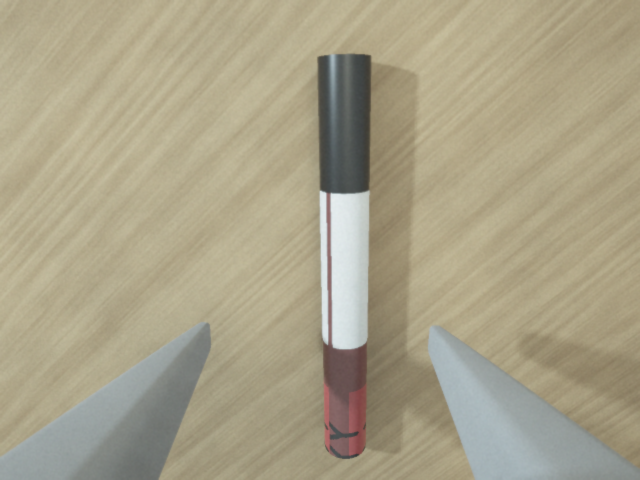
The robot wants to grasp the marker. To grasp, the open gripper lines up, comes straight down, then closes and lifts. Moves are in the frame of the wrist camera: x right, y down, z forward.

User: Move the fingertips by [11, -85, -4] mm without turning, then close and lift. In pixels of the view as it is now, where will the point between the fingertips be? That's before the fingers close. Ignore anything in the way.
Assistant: [356, 55]

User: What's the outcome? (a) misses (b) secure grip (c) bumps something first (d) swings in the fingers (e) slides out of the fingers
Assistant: b
